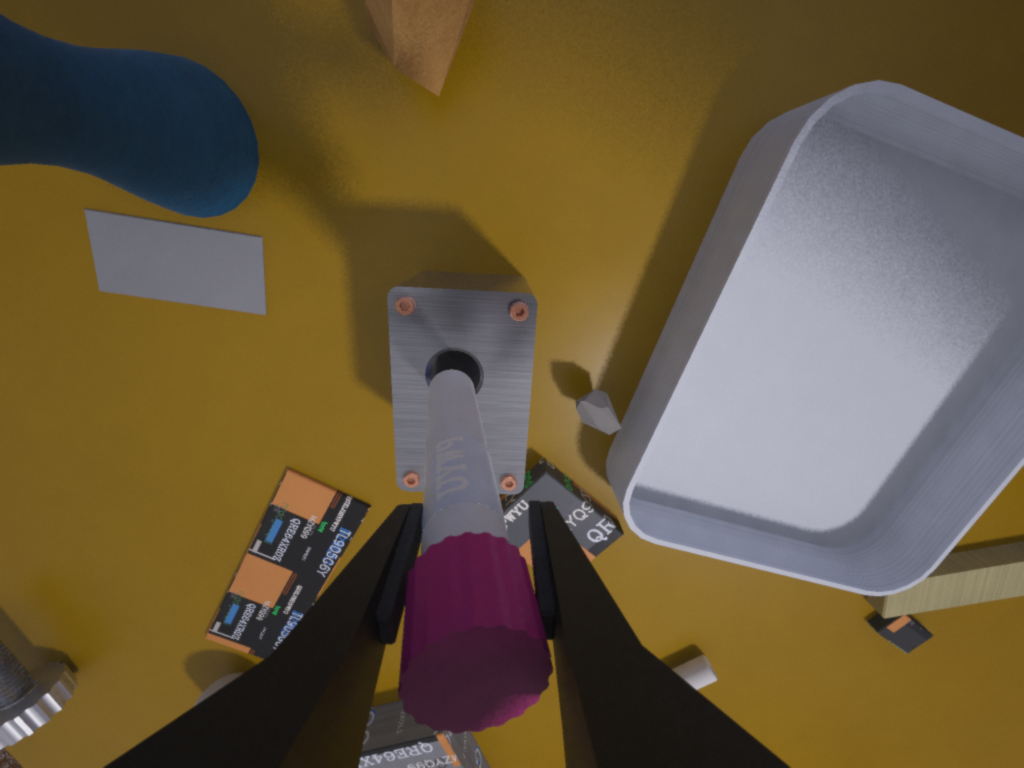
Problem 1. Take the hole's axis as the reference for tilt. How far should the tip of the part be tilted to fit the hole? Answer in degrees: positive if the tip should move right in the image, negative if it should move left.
+7.9°
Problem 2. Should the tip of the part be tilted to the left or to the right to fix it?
The tip should be tilted to the right.
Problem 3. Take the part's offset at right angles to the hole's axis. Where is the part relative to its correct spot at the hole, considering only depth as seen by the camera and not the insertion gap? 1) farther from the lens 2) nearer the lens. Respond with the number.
1
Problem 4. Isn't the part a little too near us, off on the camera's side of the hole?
No
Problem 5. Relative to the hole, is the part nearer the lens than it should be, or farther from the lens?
Farther
